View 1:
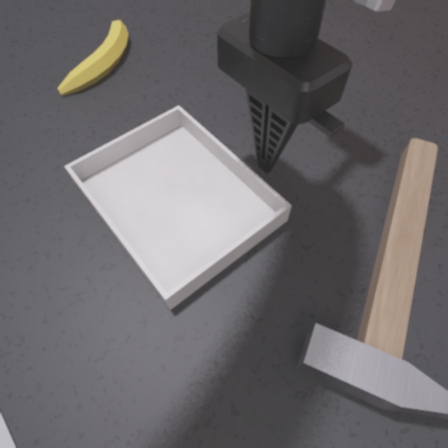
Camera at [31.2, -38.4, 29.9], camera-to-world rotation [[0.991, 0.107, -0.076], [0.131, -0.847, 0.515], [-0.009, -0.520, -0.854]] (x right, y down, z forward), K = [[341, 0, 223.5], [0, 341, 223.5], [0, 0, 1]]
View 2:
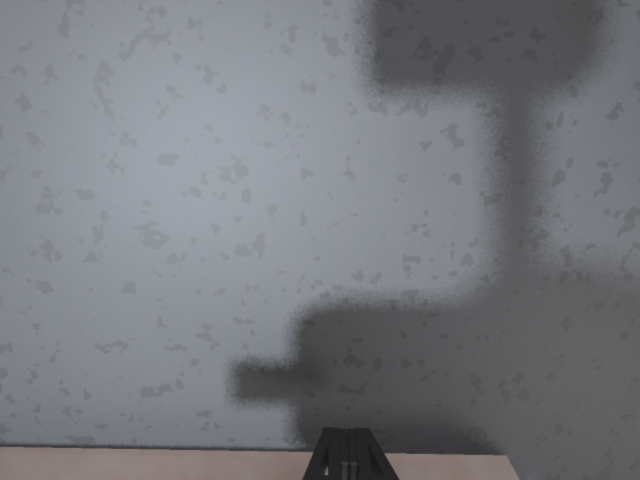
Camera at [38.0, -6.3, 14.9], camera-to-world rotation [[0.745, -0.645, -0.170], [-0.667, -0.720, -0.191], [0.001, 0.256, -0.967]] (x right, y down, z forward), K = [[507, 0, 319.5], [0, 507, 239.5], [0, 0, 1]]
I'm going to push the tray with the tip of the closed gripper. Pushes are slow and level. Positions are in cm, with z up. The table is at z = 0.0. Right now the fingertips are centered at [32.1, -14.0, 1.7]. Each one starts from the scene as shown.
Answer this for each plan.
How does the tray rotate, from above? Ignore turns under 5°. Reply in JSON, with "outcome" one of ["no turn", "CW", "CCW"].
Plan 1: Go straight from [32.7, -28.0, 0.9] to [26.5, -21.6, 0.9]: {"outcome": "no turn"}
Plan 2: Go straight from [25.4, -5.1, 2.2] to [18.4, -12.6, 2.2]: {"outcome": "CCW"}
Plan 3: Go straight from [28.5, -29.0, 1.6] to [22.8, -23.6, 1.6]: {"outcome": "CW"}
